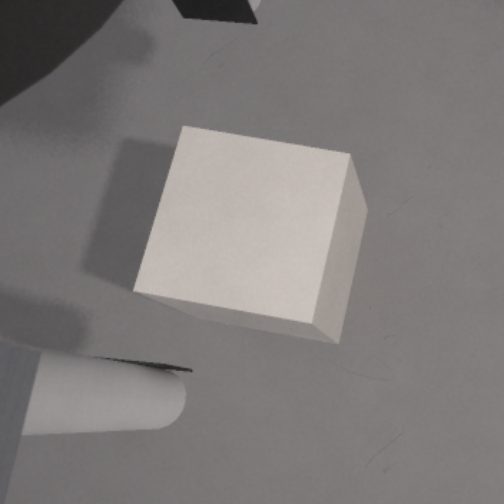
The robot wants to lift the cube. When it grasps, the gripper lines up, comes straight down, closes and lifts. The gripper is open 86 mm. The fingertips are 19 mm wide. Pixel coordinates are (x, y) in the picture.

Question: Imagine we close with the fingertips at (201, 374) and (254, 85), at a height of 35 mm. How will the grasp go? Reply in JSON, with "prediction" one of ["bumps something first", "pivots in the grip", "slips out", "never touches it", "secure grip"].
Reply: {"prediction": "secure grip"}
